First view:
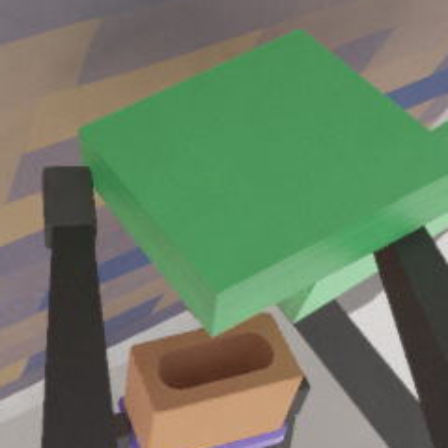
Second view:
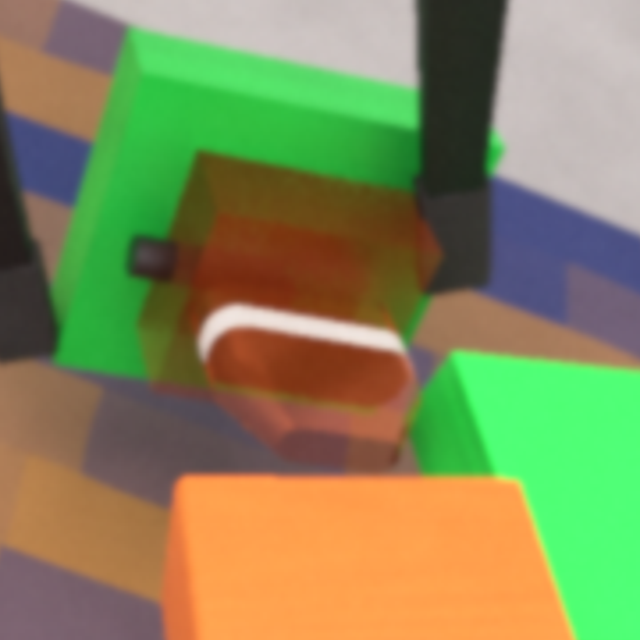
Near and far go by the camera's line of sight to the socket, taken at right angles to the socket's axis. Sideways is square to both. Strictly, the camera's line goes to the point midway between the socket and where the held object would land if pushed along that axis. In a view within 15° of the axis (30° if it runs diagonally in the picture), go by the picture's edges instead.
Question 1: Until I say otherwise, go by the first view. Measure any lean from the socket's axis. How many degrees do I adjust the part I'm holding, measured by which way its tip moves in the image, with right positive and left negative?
-4°
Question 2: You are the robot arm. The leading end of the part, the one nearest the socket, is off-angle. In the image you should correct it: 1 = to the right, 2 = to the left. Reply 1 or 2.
2
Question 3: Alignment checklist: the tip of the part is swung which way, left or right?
right
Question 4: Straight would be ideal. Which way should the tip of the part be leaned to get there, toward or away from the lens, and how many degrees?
Toward the lens, 2°
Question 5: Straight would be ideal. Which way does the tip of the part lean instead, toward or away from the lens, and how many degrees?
Away from the lens, 2°
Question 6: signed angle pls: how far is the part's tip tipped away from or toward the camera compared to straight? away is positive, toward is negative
+2°
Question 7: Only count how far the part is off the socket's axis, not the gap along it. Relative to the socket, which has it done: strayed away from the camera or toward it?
away
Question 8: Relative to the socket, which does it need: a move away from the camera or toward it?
toward
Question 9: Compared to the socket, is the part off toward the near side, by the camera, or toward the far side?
Toward the far side, 3 mm.
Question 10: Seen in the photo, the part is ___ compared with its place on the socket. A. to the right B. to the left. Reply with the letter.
A
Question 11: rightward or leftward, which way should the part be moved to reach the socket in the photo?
leftward
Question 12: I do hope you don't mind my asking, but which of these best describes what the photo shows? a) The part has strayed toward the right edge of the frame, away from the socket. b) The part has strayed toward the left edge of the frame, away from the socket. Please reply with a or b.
a
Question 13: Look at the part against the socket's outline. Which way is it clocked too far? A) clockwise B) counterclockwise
B
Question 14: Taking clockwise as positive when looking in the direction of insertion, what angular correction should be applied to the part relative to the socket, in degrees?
13°
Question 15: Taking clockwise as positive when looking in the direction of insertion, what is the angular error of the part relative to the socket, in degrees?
-13°
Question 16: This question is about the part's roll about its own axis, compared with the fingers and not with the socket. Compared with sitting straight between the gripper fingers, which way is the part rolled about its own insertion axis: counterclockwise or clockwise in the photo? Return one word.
counterclockwise
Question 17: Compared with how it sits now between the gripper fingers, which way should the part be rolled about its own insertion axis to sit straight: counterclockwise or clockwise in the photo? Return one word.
clockwise
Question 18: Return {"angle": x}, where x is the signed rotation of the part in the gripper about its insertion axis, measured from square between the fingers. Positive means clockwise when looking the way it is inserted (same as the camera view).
{"angle": -26}
